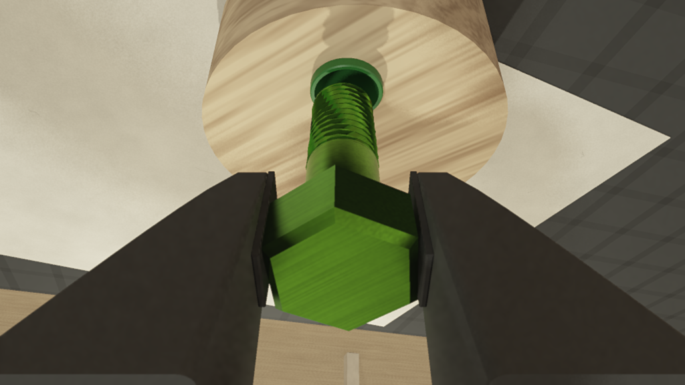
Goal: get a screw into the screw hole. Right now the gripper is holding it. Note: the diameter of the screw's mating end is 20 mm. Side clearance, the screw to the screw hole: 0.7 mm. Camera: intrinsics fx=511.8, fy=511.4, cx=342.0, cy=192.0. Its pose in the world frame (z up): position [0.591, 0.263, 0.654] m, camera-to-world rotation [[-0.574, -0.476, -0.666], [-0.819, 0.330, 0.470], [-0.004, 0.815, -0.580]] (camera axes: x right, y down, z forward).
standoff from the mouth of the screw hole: 7 mm
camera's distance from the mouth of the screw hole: 17.2 cm

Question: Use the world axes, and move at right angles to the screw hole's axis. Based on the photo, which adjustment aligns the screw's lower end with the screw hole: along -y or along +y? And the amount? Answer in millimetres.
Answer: 1 mm -y

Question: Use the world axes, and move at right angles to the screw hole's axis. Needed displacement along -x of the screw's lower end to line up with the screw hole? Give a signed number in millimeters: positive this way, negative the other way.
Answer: 0
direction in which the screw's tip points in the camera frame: [0.00, -0.59, 0.80]
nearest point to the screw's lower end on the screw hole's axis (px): (346, 108)

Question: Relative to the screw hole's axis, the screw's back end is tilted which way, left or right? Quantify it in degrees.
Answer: 0.3 degrees right

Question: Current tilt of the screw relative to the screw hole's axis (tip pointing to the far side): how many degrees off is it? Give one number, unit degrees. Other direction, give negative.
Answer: 18.1

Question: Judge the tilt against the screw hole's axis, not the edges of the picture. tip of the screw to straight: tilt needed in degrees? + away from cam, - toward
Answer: -18.1°
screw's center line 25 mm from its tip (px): (342, 150)
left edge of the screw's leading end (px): (314, 109)

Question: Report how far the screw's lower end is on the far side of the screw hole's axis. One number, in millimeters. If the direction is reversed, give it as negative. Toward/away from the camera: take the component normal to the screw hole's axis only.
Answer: 0

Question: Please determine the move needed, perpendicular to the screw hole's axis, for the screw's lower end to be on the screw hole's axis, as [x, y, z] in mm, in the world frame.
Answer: [-0.4, -1.3, 0.0]
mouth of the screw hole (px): (346, 94)
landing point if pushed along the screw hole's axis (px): (342, 95)
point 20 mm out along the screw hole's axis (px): (346, 139)
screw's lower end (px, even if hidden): (342, 109)

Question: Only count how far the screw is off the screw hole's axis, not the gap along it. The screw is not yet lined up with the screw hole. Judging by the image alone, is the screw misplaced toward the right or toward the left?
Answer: Toward the left
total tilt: 18.1 degrees
